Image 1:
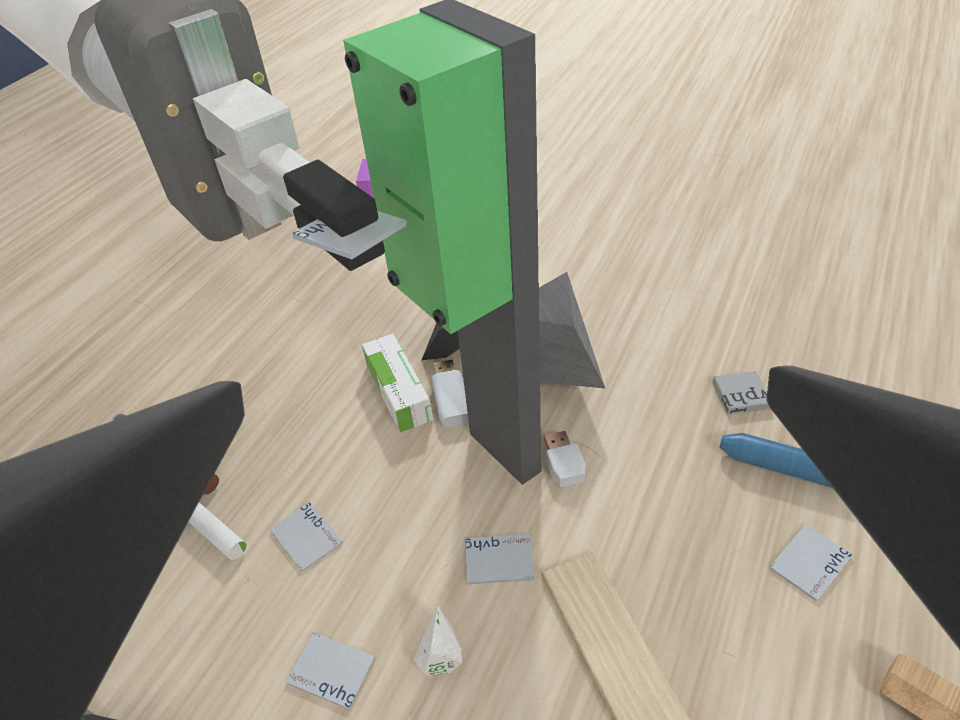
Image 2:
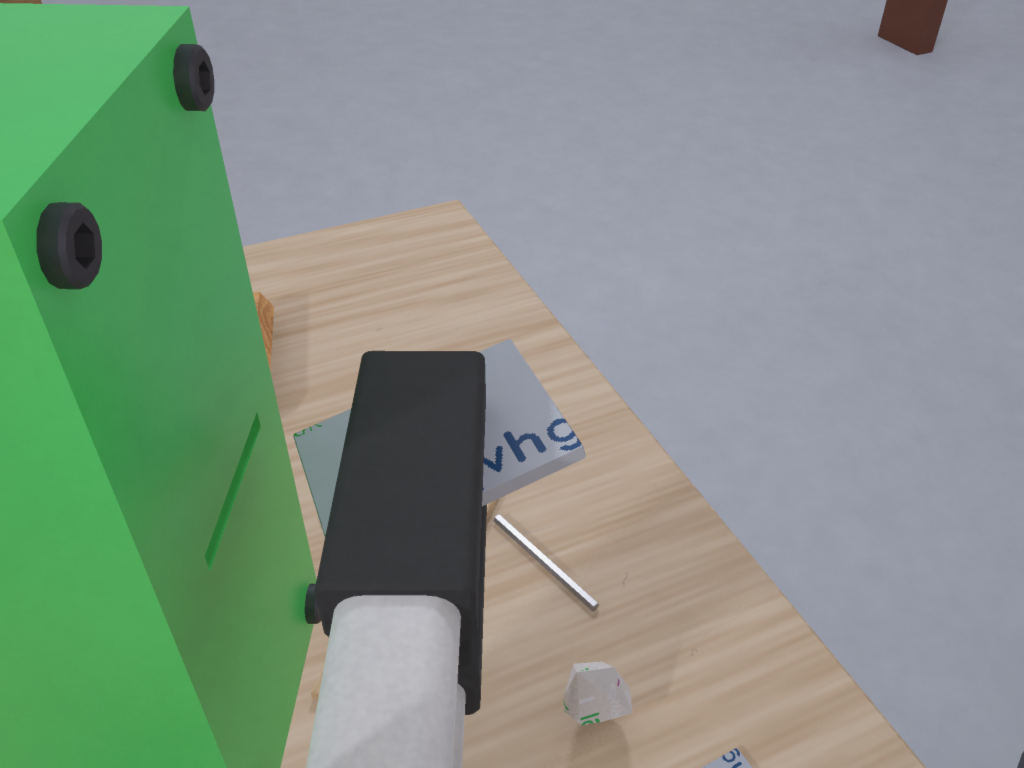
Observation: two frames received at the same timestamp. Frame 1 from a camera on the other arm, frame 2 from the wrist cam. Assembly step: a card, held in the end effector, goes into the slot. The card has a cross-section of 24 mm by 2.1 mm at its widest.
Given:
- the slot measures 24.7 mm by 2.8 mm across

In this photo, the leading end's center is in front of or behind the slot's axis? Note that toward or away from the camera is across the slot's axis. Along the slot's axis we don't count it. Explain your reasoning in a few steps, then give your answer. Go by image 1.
Image 1: leading end at [378, 213], slot at [404, 203]
Image 2: leading end at [313, 499], slot at [235, 485]
Let g be the gap along the axis, d the offset away from image 1's camera, and s the offset downward in image 1
s ≈ -0.8 mm
In image 1 it looks 9.9 mm out along the axis: 0.91 g + 0.4 d = 9.9
In image 2 it looks 1.4 mm across the axis (down is positive): 0.99 d + 0.12 s = 1.4
Solving: g = 10.2 mm, d = 1.5 mm
Answer: behind
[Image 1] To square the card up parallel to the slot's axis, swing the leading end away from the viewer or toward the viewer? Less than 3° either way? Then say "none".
toward
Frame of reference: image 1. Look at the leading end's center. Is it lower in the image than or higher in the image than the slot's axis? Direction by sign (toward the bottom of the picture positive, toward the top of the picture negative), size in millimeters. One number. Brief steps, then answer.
Leading end at [378, 213], slot at [404, 203]
Gap along the axis ≈ 10.2 mm
Pushed straight in, it lands at [401, 202]
Its miss has a component of 2.3 px toward the top of the picture
Scale that way ≈ 2.86 px/mm
Offset = 2.3 / 2.86 = 0.8 mm
Answer: -0.8
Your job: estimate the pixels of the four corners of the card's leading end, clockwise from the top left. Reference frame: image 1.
[350, 202], [406, 219], [406, 225], [350, 207]
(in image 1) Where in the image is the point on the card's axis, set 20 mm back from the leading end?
[343, 233]
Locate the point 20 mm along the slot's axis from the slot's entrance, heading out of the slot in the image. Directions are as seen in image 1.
[356, 226]
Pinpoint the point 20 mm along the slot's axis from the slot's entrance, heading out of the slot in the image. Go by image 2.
[394, 489]
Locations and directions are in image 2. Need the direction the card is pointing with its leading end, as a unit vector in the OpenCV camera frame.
[-0.90, 0.41, -0.14]
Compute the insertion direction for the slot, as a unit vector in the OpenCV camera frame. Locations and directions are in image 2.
[-1.00, -0.02, 0.01]
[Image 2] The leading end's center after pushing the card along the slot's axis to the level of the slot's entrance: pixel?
[232, 497]
